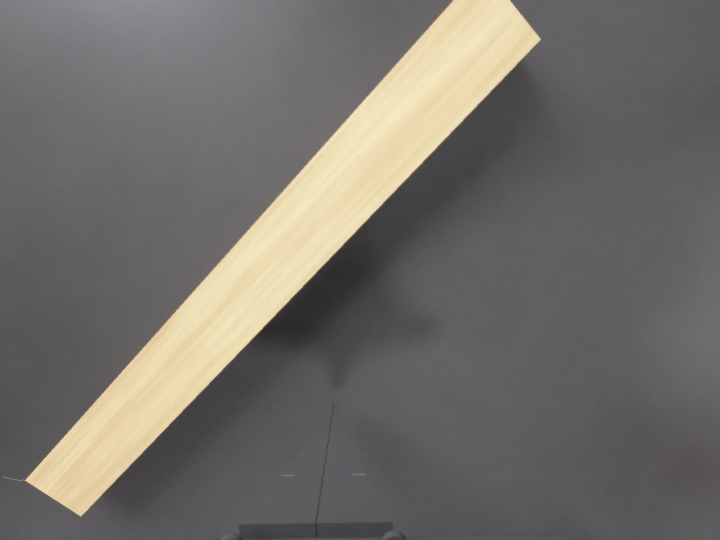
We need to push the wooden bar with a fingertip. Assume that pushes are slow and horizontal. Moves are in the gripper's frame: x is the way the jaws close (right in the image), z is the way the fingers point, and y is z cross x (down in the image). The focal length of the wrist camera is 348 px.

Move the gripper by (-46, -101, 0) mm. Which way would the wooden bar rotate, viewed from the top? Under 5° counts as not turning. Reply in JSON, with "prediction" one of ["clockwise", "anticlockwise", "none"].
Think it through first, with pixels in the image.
The push goes from (334, 409) to (186, 140).
In the image, it goes mostly up.
The center of mass is at (250, 286).
The push's line passes right of the center of mass.
Pushing up, right of the center of mass, turns it counterclockwise.
Answer: {"prediction": "anticlockwise"}

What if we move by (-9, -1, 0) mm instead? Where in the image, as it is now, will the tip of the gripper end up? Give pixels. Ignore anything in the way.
(312, 407)

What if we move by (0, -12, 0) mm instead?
(333, 381)

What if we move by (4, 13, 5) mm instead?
(346, 428)

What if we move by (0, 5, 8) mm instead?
(335, 408)
